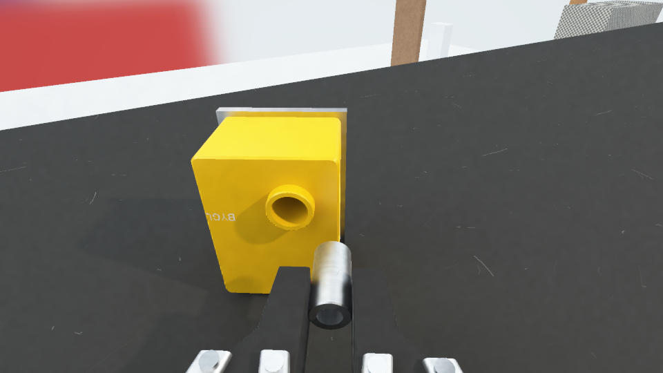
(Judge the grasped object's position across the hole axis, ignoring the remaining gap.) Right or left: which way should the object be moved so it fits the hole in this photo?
left
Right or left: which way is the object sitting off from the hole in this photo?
right
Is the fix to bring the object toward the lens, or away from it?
Toward the lens, 10.7 mm.
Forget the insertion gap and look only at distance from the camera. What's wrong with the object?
Too far from the camera.
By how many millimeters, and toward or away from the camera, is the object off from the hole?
10.7 mm away from the camera.
